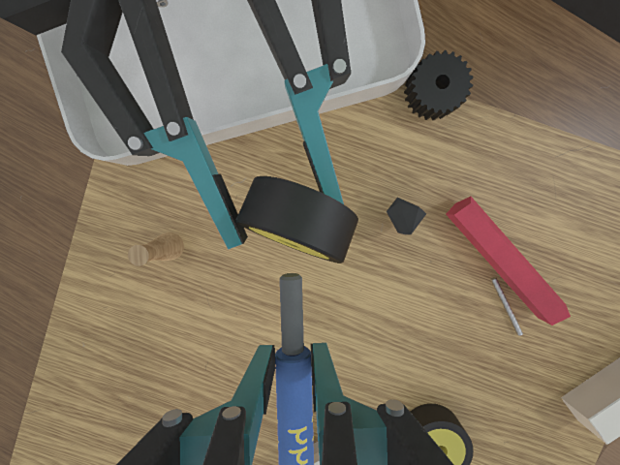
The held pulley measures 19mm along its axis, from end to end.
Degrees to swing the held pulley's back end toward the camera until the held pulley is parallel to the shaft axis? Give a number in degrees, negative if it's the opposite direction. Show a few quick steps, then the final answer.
If it were straight, the held pulley would be seen about 83° from end-on
It's seen about 94° from end-on
Its back end leans 94 - 83 = 11° away from the camera, so its leading end points toward the camera
=> 11

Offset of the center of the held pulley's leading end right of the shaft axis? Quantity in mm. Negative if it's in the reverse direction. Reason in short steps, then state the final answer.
Leading end at (289, 243), shaft at (290, 275)
Gap along the axis ≈ 13.8 mm
Pushed straight on, it lands at (290, 276)
Its miss has a component of 0.6 px left
Scale that way ≈ 2.35 px/mm
Offset = 0.6 / 2.35 = 0.3 mm
=> -0.3

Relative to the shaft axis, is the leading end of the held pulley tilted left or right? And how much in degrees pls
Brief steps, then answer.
Leading end at (289, 243)
10 mm back along its center line: (297, 222)
If it were straight, that would be at (288, 220)
The difference has a component of 9.4 px right
At about 2.37 px/mm, that's 9.4 / 2.37 = 4.0 mm
Its back end leans asin(4.0 / 10) = 24° that way, so its leading end points left
=> Left, 24°
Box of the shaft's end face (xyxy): [282, 273, 299, 277]
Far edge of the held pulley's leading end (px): (285, 246)
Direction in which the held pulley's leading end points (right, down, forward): [-0.36, 0.92, -0.17]
